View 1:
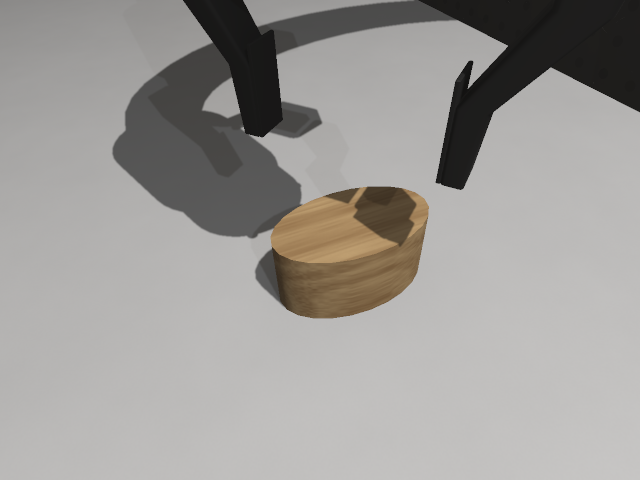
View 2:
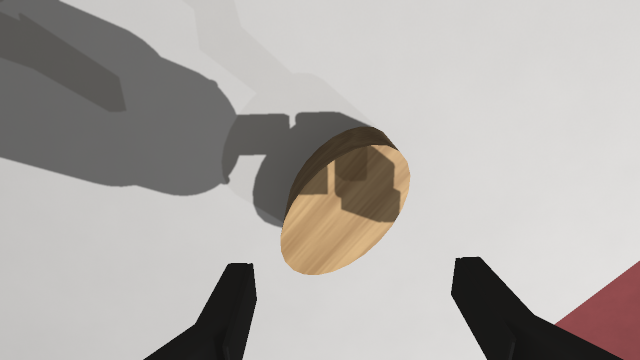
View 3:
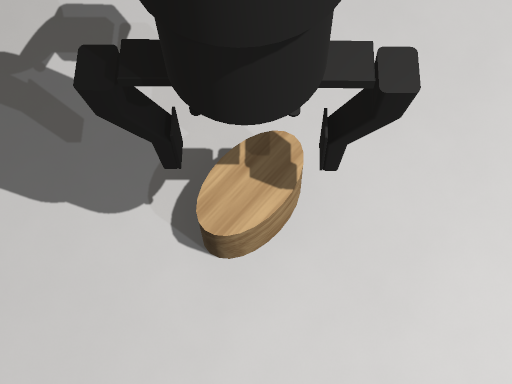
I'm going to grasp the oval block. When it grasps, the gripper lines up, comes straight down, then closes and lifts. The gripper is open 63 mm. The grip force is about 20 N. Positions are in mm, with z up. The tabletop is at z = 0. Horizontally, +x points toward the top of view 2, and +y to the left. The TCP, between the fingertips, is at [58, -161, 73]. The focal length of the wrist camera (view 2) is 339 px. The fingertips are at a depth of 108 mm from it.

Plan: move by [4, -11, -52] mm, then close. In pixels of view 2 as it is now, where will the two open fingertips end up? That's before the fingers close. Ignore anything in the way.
[297, 202] and [434, 198]

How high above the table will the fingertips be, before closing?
20 mm

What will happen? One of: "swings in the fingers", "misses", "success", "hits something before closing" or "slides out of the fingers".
hits something before closing

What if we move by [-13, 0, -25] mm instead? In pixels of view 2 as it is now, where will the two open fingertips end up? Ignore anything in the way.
[267, 268] and [425, 264]
